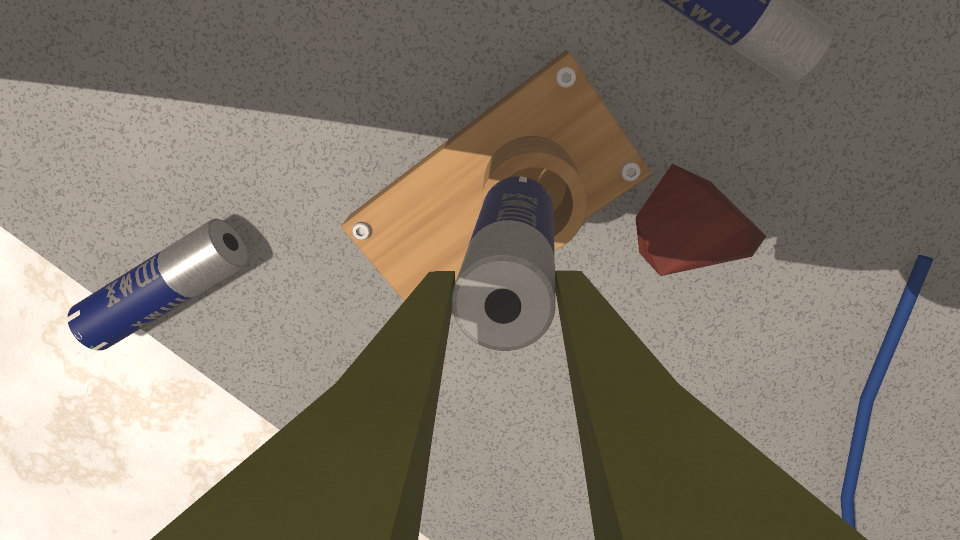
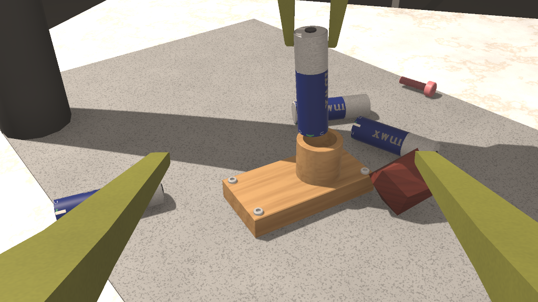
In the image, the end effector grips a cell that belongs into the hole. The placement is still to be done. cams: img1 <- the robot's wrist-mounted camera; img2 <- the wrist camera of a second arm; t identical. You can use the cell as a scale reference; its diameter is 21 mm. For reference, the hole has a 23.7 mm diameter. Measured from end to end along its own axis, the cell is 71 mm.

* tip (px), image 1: x=517, y=210
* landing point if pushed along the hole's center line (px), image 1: x=517, y=204

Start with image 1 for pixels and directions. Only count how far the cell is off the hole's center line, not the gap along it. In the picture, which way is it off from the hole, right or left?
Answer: left

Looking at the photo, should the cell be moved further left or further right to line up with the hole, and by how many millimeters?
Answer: Further right, 5.0 mm
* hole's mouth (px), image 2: x=319, y=138
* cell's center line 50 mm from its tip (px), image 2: x=311, y=61
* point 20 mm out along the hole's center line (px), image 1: x=537, y=224
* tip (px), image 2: x=313, y=129

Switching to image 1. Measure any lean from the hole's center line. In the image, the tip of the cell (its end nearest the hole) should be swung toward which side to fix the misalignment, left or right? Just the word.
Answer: left
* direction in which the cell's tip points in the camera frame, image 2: [0.07, 0.83, 0.55]
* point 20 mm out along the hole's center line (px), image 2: x=321, y=113
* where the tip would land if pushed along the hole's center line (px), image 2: x=312, y=137

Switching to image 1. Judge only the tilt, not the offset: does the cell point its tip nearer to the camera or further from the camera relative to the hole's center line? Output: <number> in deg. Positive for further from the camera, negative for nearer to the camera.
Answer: 0.7
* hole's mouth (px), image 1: x=534, y=205

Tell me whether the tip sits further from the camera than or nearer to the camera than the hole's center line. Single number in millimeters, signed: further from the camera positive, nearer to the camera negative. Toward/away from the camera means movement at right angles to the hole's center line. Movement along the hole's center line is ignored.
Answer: -0.8
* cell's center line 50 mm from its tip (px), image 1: x=508, y=269

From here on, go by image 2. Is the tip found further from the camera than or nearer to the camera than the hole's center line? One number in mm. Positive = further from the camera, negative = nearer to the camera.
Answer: 0.3

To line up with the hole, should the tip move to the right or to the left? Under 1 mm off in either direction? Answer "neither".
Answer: right

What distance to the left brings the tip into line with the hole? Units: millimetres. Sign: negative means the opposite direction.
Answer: -5.1
